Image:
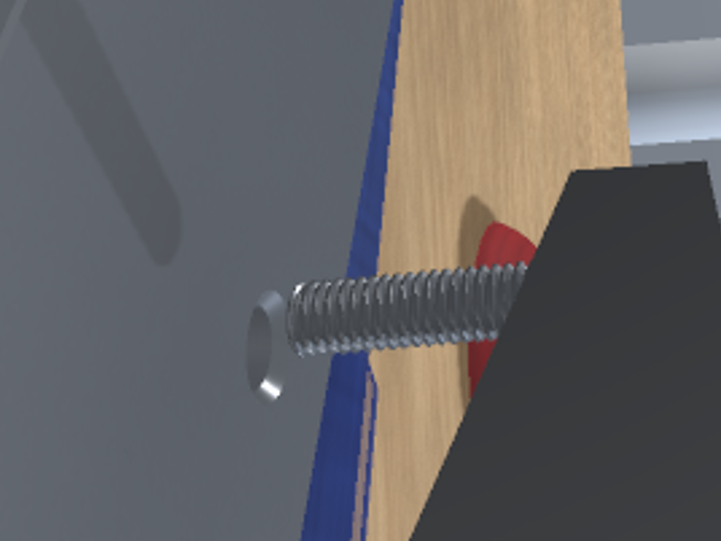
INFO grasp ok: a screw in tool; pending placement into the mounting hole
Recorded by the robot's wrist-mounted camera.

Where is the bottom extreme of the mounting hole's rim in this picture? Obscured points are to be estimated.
(267, 390)

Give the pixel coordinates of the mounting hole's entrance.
(269, 346)

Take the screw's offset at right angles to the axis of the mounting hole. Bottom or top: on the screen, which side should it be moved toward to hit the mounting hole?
bottom

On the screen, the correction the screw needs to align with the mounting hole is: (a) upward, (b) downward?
(b) downward

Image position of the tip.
(301, 319)

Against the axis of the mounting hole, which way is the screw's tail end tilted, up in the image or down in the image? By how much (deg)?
up, 1 degree

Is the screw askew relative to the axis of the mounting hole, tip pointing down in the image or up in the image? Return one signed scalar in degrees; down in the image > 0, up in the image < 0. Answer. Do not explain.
1

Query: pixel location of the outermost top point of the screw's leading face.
(301, 282)

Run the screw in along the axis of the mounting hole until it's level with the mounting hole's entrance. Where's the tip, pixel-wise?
(214, 325)

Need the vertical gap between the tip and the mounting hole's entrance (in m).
0.0072 m

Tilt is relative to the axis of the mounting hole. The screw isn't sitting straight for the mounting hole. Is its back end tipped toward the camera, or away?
Toward

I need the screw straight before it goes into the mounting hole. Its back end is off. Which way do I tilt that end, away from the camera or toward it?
Away from the camera.

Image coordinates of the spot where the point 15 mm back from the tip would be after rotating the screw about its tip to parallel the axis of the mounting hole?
(483, 307)

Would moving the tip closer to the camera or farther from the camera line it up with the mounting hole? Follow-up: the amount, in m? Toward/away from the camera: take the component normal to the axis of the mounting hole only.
farther, 0.0112 m

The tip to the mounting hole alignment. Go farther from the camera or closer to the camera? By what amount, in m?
farther, 0.0112 m
